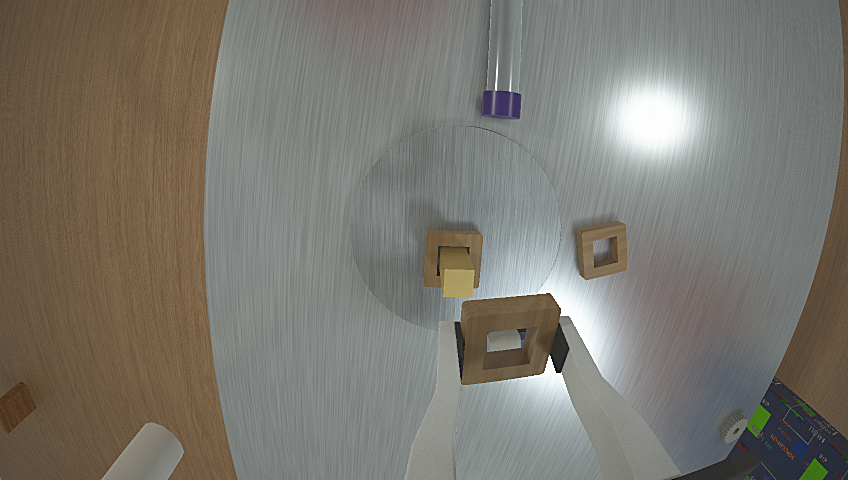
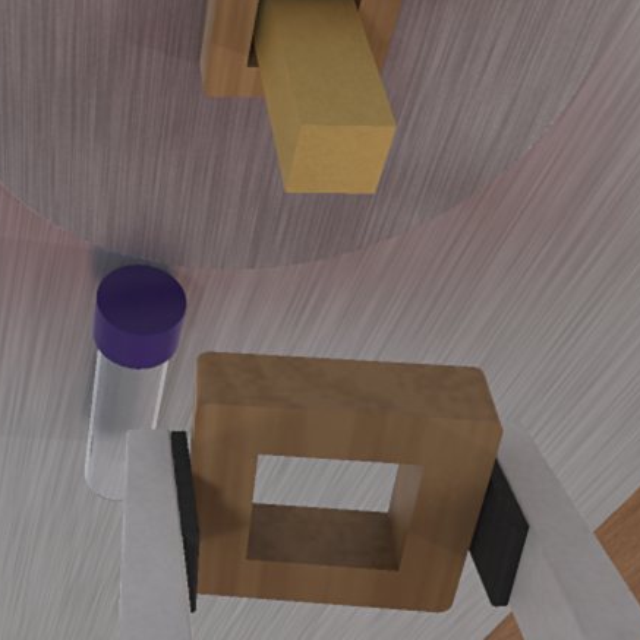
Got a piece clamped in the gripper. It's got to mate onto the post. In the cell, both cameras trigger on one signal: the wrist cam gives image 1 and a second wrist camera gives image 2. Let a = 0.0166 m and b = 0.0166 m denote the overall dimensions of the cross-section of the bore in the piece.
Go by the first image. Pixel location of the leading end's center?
[503, 332]
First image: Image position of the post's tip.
[458, 283]
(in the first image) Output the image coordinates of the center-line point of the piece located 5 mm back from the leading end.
[507, 342]
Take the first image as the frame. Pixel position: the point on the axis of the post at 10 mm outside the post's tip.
[461, 292]
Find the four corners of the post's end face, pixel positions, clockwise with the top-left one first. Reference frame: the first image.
[444, 269], [474, 270], [472, 297], [443, 296]
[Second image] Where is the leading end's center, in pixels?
[323, 457]
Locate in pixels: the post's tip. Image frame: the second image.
[339, 160]
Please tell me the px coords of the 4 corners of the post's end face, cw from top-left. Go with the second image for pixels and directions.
[301, 124], [396, 126], [374, 193], [285, 192]
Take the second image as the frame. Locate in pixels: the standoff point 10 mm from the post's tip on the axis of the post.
[352, 210]
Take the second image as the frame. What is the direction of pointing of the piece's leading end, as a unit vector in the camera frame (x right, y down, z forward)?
[0.10, -0.54, 0.83]
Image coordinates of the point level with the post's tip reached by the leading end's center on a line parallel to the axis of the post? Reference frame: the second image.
[266, 166]
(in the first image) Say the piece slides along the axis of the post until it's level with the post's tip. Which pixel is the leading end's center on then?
[481, 281]
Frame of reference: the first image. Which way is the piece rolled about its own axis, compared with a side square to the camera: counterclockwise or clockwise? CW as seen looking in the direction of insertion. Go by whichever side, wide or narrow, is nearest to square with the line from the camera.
clockwise
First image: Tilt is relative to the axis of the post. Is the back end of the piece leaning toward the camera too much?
No
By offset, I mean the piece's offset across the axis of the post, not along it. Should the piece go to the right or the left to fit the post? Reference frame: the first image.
It should go to the left.
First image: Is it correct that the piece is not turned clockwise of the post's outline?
Yes
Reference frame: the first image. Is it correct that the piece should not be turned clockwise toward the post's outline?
No
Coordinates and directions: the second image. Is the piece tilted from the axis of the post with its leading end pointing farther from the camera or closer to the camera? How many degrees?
14 degrees farther
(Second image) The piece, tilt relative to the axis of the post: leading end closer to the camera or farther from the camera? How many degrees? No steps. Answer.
14 degrees farther
